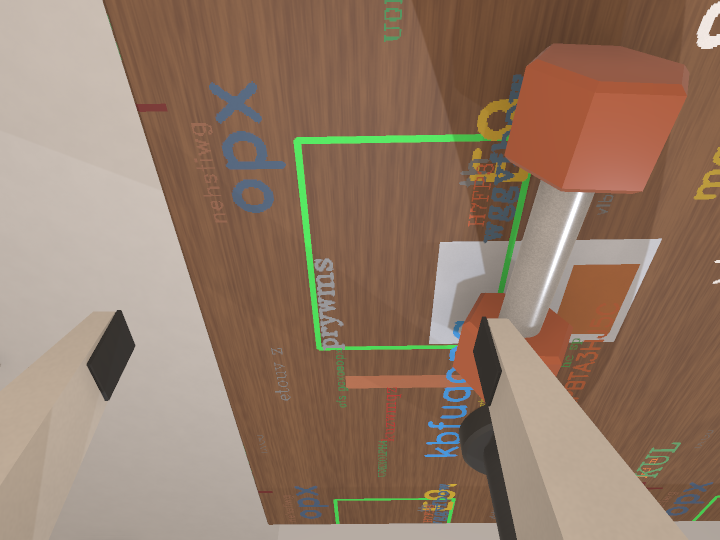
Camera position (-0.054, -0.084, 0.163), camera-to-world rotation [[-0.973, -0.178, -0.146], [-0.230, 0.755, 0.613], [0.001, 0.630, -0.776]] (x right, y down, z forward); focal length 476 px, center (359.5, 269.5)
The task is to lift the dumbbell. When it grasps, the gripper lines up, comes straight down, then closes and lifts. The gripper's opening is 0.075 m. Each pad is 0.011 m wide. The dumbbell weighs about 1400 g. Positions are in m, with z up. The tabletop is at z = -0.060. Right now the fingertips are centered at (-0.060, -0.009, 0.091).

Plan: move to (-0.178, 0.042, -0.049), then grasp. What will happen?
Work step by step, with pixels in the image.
Open fingertips: (458, 238) and (595, 241)
Their height above the table: 0.011 m
Way in: clear.
The fingers overlap it by 0.030 m from their tips.
Width at the pads: 0.022 m
Once gripped, the pads press on it about 15° from head-on.
Weight: about 1400 g
Center of mass: (543, 253), 0.004 m horizontally from the middle of where it's gripped
The pads can hold that.
Answer: It's held firmly, and lifts cleanly.
